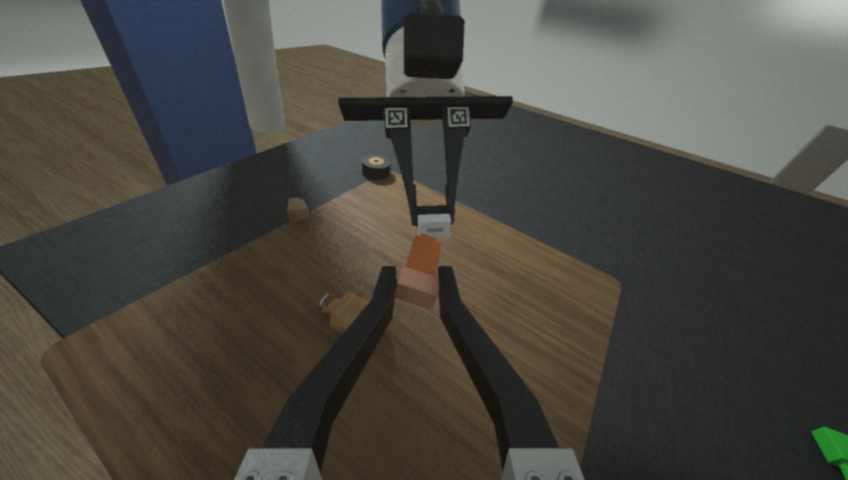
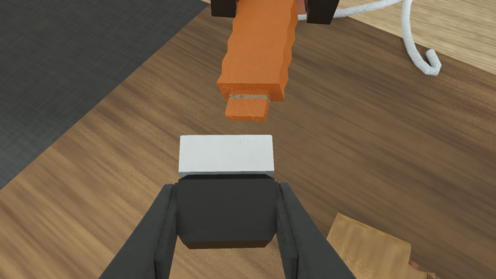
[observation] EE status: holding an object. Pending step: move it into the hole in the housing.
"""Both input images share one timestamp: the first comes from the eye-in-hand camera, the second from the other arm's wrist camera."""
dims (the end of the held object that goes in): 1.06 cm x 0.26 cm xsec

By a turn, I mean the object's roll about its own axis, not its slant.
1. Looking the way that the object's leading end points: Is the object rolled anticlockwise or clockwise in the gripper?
clockwise
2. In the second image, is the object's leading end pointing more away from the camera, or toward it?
toward
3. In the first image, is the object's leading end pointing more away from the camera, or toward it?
away
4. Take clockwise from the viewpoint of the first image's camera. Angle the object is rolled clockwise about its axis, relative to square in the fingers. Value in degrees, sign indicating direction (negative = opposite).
+18
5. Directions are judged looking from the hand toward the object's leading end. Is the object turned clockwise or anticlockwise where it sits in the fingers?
clockwise
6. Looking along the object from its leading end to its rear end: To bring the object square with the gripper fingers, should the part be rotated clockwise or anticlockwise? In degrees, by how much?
clockwise, 18 degrees
